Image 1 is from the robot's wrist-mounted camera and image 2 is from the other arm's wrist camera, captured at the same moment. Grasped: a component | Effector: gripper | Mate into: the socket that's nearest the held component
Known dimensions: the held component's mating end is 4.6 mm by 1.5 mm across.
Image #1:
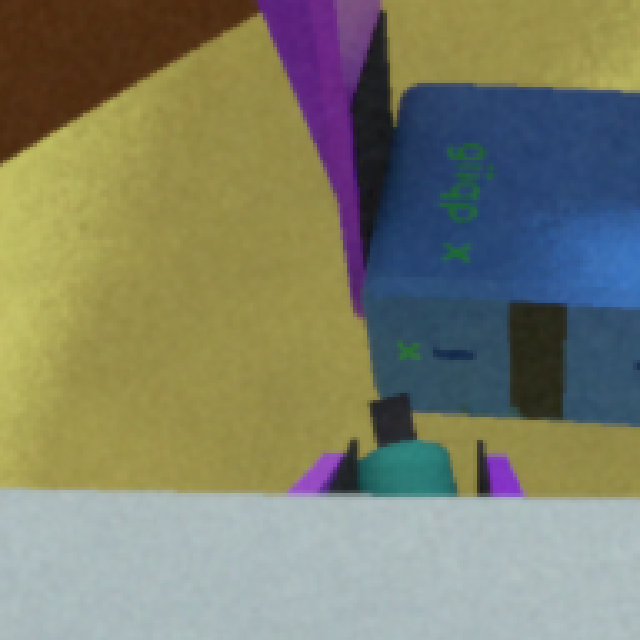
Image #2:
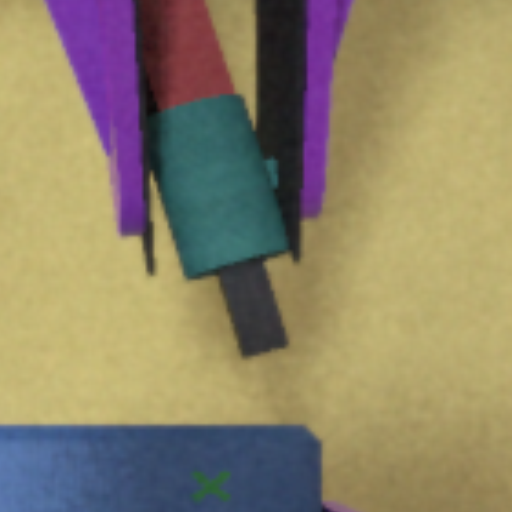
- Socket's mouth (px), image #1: [454, 354]
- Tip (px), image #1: [388, 400]
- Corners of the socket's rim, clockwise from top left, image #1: [433, 348], [475, 351], [475, 360], [434, 358]
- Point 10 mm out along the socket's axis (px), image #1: [445, 424]
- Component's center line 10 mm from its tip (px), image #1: [402, 472]
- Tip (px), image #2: [266, 352]
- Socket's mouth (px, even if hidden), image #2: [195, 427]
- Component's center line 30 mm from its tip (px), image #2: [174, 60]
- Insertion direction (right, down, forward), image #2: [0.00, 1.00, -0.01]
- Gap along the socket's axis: 7.2 mm
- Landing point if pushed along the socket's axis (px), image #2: [266, 427]
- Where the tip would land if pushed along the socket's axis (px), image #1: [397, 351]

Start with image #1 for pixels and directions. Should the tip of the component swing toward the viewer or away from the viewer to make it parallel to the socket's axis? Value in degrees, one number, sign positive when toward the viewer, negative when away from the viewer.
2

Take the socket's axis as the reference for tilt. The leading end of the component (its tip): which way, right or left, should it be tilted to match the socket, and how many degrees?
Right, 16°

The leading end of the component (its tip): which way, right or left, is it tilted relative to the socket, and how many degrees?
Left, 16°

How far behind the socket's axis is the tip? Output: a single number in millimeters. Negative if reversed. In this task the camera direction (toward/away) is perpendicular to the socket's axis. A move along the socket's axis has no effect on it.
0.9

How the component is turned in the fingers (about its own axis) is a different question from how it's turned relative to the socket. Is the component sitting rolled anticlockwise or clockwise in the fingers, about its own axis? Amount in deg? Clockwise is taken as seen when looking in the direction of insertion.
Unclear from this view: probably between 5° clockwise and 28° anticlockwise. A closer look or another angle would help.

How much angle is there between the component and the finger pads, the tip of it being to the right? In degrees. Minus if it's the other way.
-11

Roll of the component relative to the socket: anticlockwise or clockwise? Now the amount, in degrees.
Can't tell exactly from this view: probably between 22° clockwise and 11° anticlockwise. A closer look or another angle would help.
